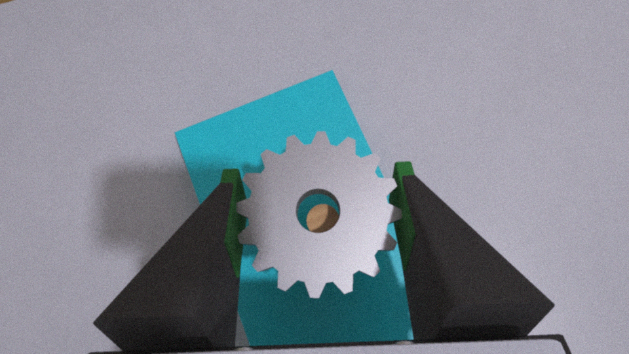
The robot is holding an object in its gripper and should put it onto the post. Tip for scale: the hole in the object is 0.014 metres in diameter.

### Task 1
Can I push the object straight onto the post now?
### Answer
Not yet. Move the object 1.6 mm to the right and 1.8 mm toward the bottom of the picture. Then guide it straight on.
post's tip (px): [323, 220]
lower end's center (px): [318, 214]
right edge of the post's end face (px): [339, 220]
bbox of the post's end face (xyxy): [306, 204, 339, 237]
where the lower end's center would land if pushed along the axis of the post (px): [318, 215]
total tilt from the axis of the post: 0°
